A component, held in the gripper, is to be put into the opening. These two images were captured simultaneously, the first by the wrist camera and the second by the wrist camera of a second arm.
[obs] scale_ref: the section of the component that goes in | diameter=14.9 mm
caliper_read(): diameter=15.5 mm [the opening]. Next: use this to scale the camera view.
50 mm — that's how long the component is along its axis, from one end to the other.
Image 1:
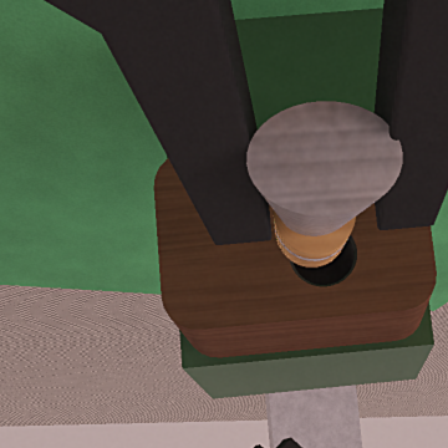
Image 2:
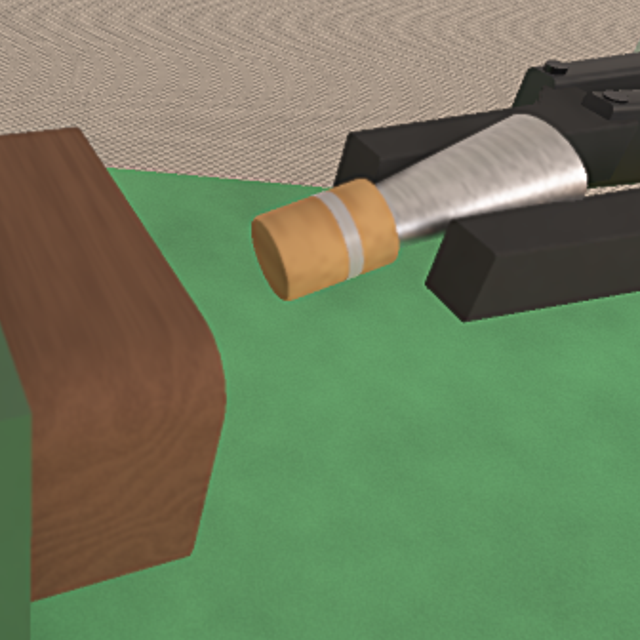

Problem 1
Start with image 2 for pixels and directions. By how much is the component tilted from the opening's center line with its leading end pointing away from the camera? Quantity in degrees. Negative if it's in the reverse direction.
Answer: 14
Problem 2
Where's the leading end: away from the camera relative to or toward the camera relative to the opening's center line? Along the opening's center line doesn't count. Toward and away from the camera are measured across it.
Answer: toward
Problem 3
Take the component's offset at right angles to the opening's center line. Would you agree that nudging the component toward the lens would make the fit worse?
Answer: Yes
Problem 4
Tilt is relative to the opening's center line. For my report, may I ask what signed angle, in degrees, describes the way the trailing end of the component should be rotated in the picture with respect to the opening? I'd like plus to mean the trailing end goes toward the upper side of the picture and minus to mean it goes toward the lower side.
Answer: -10°
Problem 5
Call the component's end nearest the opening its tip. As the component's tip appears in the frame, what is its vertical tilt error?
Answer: Tip tilted down
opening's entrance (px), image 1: [323, 253]
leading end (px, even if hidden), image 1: [310, 230]
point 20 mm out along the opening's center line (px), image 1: [320, 213]
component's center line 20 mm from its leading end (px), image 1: [315, 209]
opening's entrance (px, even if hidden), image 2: [139, 319]
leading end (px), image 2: [269, 259]
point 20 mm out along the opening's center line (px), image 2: [252, 298]
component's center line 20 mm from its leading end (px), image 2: [380, 218]
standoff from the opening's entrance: 23.3 mm
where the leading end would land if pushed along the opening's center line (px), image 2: [136, 282]
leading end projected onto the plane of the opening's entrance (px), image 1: [315, 275]
